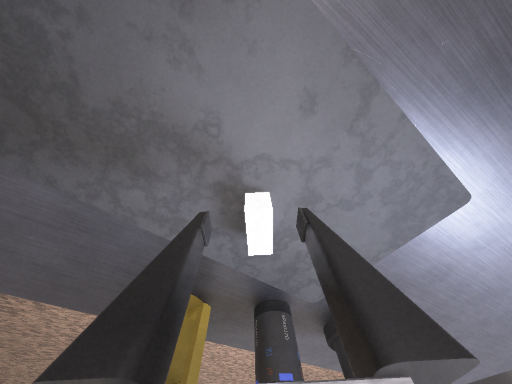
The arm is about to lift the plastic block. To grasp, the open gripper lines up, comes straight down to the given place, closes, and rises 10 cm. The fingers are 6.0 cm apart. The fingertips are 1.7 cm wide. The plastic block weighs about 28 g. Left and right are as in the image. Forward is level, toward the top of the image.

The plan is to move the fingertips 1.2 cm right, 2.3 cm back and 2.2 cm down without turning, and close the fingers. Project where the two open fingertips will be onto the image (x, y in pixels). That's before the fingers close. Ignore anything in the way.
[233, 225] and [302, 222]

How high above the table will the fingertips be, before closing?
2.2 cm

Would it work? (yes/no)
yes
